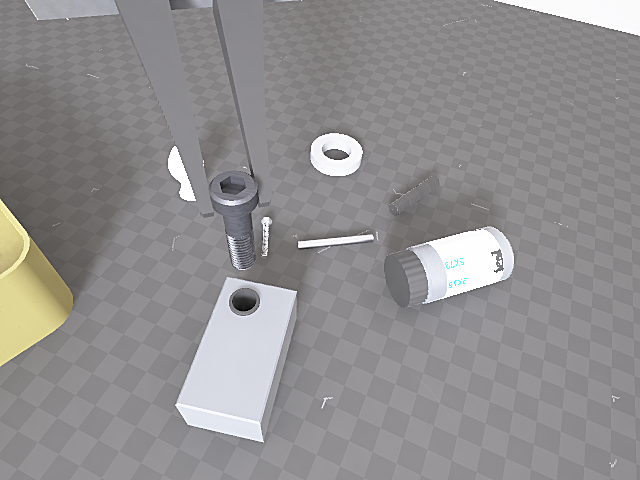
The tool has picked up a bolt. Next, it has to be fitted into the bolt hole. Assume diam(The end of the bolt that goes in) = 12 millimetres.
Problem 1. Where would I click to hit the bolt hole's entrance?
(244, 300)
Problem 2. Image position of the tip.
(243, 260)
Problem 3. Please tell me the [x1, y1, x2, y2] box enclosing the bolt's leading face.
[231, 250, 255, 270]
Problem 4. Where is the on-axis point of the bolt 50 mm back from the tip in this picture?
(233, 185)
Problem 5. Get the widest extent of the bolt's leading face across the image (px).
25 px
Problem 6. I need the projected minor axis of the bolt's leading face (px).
20 px
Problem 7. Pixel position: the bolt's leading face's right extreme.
(255, 258)
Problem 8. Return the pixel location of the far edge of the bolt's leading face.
(242, 250)
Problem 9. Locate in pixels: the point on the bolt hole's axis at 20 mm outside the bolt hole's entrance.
(241, 280)
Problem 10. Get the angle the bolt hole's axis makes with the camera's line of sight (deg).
30°
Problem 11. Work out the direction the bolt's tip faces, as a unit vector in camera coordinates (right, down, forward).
[-0.06, 0.61, 0.79]
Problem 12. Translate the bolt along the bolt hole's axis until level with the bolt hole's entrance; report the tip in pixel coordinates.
(248, 297)
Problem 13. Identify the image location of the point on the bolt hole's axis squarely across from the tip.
(238, 263)
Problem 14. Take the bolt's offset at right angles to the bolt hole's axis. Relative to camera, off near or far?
Far
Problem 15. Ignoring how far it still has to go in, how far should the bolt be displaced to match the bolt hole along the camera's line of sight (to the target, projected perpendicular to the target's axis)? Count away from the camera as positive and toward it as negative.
-1.5 mm
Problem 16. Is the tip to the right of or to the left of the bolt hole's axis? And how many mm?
right, 2.5 mm
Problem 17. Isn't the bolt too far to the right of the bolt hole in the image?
Yes
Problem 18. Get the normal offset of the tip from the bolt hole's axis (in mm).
2.9 mm
